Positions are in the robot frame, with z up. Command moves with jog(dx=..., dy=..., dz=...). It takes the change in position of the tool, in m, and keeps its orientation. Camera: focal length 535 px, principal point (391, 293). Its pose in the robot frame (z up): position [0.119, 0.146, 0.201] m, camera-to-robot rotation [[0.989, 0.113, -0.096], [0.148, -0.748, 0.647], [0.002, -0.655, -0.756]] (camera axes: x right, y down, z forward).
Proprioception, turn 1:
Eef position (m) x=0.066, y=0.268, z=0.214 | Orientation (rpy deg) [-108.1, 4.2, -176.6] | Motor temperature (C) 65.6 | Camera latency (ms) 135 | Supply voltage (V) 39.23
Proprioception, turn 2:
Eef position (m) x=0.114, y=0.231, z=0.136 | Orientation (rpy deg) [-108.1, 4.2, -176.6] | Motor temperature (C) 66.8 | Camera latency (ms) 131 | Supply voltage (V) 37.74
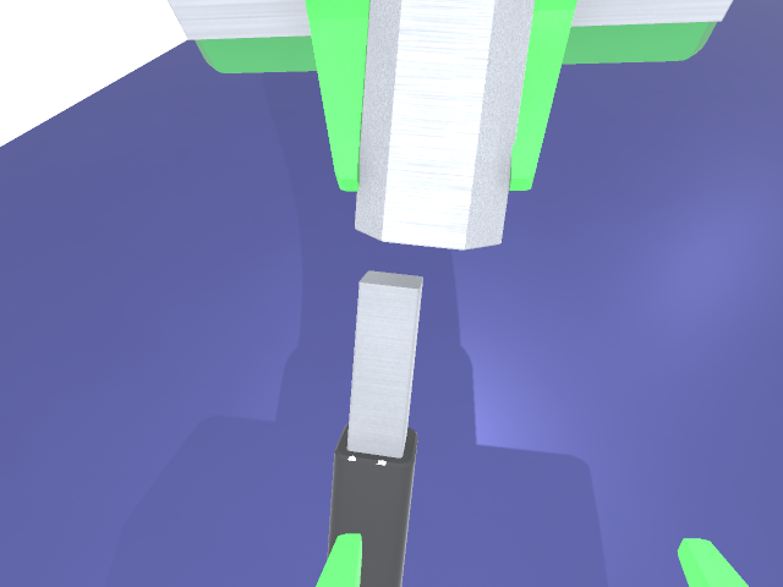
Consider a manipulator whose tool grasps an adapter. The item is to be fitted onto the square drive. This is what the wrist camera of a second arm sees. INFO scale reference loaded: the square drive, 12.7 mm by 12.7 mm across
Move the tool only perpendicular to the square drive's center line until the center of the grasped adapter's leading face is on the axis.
jog(dx=-0.007, dy=0.003, dz=-0.002)
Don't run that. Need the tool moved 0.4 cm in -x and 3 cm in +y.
jog(dx=-0.004, dy=0.030, dz=0.000)
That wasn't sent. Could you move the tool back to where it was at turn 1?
jog(dx=-0.048, dy=0.037, dz=0.078)
